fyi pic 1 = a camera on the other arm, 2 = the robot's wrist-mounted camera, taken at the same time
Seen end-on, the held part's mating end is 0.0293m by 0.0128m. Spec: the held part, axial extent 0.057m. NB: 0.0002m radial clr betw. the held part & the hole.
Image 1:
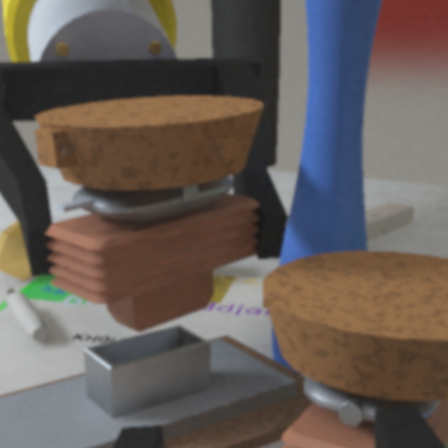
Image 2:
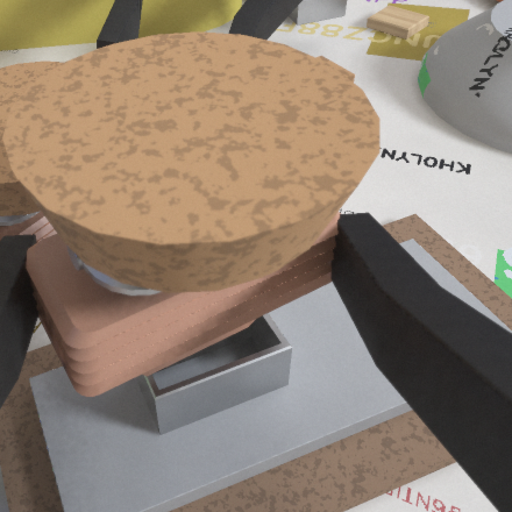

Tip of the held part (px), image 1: (162, 314)
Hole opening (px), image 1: (147, 344)
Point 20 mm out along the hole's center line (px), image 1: (145, 278)
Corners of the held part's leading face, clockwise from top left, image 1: (116, 322), (183, 298), (207, 307), (139, 332)
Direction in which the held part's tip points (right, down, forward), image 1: [0.05, 0.90, 0.43]
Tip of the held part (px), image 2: (185, 332)
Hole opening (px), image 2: (208, 342)
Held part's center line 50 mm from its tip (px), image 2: (184, 147)
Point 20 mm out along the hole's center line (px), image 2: (206, 285)
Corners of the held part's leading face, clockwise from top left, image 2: (122, 337), (219, 292), (248, 327), (146, 376)
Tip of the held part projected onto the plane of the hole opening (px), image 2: (187, 353)
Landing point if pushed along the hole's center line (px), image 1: (162, 339)
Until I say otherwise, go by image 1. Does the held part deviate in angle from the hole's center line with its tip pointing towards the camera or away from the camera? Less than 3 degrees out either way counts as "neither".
neither
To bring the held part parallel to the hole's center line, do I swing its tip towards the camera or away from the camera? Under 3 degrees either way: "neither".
neither
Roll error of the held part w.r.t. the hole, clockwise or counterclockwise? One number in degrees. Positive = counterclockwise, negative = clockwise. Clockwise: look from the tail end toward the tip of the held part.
7
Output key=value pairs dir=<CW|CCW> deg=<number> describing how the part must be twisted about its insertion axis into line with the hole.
dir=CW deg=7
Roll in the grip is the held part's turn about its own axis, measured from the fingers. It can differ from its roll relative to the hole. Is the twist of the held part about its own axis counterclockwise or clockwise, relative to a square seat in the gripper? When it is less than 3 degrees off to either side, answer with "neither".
Counterclockwise
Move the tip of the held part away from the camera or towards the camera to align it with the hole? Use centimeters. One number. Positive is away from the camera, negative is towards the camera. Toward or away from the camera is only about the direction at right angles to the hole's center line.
-0.3
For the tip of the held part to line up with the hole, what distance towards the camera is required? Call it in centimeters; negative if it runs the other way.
0.3
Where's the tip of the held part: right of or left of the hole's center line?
Right
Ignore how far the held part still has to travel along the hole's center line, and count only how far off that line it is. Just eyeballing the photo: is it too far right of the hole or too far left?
It's too far right.
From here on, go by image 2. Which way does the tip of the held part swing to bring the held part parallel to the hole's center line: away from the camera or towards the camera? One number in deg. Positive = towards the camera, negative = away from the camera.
-1
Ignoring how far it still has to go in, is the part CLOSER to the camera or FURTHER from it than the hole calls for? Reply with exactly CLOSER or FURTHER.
CLOSER
